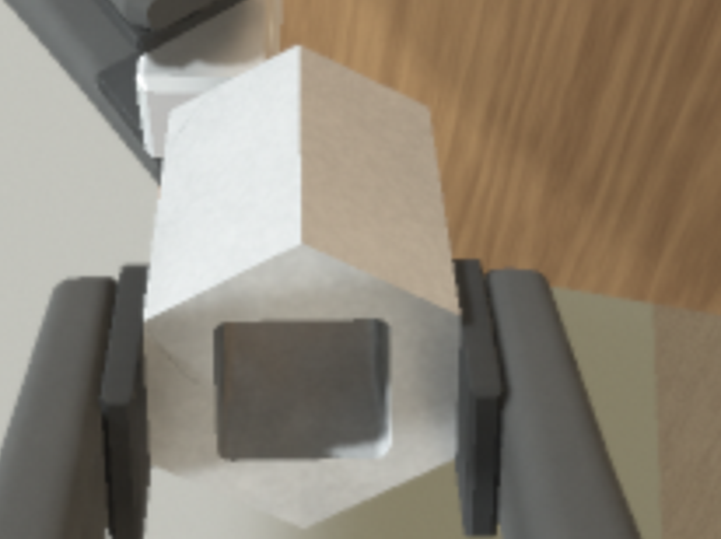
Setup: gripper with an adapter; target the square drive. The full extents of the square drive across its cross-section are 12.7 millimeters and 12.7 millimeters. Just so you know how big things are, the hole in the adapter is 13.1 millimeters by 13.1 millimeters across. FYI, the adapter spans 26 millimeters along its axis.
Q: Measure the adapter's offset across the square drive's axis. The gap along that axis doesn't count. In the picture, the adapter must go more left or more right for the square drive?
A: More left
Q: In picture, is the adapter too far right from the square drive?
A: Yes
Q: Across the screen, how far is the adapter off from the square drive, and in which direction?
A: 9 mm to the right
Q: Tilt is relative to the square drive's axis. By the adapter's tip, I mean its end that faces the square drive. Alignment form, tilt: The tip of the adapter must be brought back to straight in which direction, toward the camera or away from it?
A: The tip must be brought back 20° toward the camera.
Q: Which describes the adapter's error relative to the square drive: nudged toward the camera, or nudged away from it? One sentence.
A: It's nudged toward the camera.
